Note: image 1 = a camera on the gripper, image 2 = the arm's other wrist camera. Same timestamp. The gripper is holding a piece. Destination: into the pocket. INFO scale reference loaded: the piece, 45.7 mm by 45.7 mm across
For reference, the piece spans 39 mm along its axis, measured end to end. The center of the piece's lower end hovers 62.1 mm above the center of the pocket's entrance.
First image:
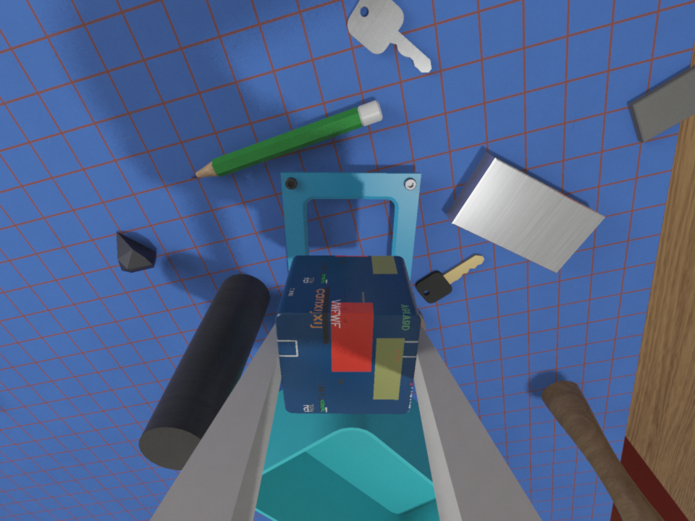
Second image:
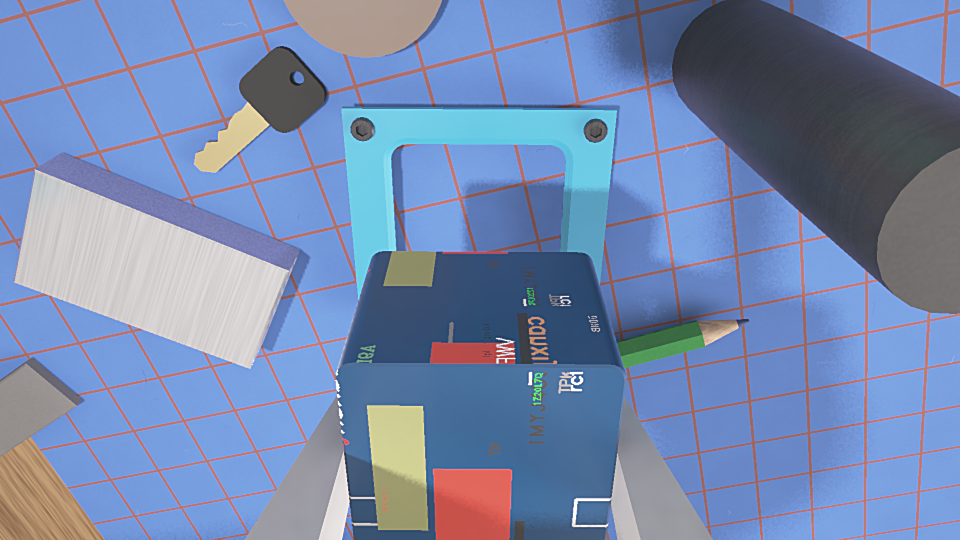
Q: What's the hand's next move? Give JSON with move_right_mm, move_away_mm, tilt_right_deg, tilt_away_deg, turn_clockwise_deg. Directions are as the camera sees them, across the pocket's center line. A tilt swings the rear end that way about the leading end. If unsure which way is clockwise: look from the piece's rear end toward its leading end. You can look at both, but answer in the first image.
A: {"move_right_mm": 1.2, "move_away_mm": -0.4, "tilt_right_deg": 0, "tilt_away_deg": 0, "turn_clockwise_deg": 0}
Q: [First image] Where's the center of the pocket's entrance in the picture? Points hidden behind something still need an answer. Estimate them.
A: (350, 240)
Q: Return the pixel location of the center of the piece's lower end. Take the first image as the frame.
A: (348, 301)
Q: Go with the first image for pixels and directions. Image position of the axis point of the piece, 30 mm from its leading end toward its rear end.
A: (347, 349)
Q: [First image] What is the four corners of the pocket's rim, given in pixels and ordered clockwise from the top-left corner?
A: (305, 199), (395, 199), (390, 277), (309, 276)
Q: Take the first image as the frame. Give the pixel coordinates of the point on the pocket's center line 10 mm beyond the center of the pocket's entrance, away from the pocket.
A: (350, 247)
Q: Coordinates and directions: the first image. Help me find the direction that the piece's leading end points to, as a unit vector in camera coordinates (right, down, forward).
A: [0.01, -0.47, 0.88]
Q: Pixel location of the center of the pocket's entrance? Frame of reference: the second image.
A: (478, 226)
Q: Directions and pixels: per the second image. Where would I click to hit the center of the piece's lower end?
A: (481, 344)
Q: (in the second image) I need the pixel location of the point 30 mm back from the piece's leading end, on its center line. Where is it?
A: (480, 437)
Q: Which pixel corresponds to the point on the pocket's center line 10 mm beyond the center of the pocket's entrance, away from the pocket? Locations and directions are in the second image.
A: (477, 241)
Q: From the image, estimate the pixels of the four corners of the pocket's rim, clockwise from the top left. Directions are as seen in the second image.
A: (389, 145), (567, 146), (557, 299), (398, 298)
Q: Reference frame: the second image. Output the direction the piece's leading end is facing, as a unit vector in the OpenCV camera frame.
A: [0.01, -0.47, 0.88]
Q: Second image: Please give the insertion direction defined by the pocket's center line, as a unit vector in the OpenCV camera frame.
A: [0.01, -0.47, 0.88]
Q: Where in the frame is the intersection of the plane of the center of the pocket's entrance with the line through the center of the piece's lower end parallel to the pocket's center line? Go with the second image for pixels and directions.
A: (481, 225)
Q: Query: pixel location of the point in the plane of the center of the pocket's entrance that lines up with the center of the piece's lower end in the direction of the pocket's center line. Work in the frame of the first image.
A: (348, 241)
